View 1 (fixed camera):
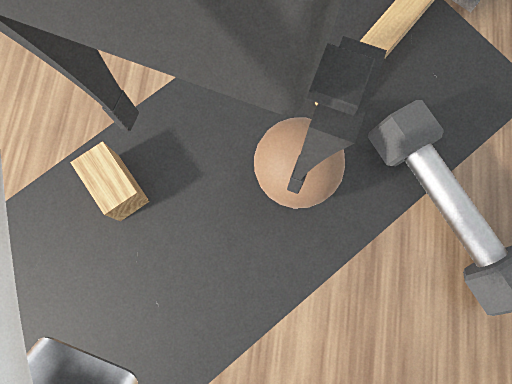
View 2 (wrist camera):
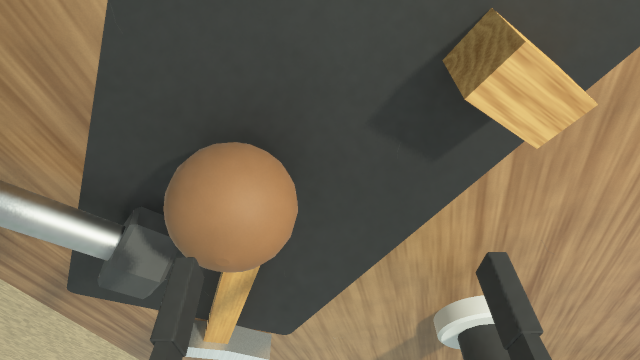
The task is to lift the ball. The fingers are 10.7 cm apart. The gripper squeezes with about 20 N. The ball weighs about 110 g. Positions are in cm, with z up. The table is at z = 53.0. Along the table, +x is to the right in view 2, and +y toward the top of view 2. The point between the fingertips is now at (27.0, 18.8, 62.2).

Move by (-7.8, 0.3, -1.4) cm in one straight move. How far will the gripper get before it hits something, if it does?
All the way

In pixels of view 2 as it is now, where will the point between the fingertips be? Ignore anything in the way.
(145, 233)

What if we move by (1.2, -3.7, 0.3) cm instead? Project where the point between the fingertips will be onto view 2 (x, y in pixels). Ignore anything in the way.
(364, 316)

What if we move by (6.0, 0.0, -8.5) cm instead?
(439, 129)
